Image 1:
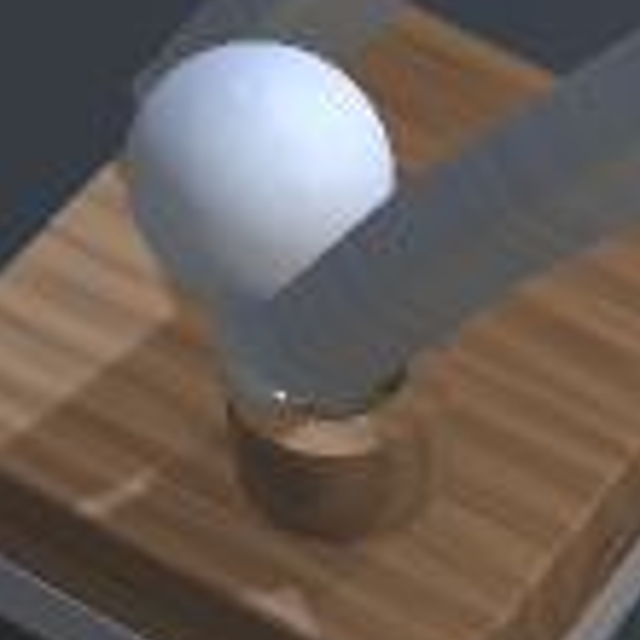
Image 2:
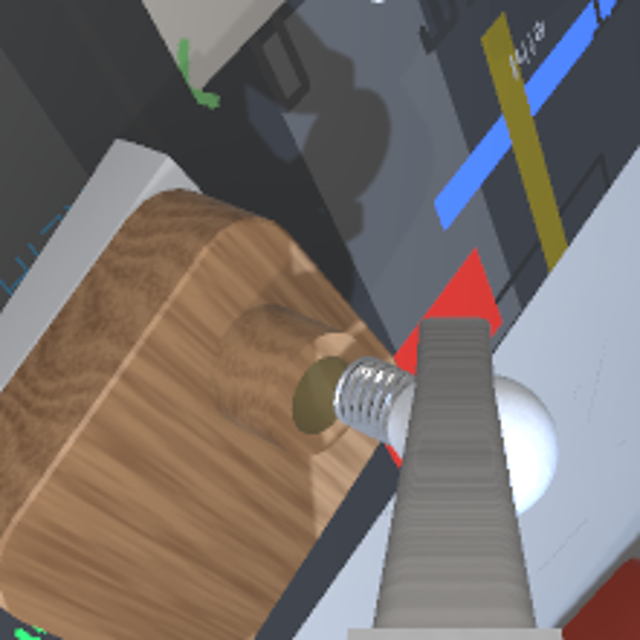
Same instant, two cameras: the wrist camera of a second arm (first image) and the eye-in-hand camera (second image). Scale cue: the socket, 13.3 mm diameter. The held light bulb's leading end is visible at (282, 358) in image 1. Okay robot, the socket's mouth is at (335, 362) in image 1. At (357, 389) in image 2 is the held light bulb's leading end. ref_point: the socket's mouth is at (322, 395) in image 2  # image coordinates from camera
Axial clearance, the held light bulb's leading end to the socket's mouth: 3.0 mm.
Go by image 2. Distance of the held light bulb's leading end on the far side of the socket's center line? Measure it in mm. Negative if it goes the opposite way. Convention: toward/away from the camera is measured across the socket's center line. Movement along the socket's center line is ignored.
3.7
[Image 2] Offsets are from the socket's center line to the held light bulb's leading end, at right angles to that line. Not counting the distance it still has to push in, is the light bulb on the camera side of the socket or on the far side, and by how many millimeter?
On the far side, 3.7 mm.
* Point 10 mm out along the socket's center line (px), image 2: (368, 417)
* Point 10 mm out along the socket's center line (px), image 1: (329, 296)
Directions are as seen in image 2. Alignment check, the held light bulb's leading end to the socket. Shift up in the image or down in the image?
Down
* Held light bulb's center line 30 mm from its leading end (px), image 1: (255, 141)
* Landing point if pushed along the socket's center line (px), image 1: (284, 378)
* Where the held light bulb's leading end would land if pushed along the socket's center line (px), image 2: (344, 383)
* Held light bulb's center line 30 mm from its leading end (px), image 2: (506, 459)
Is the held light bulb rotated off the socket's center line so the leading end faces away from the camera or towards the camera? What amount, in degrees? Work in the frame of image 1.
0 deg
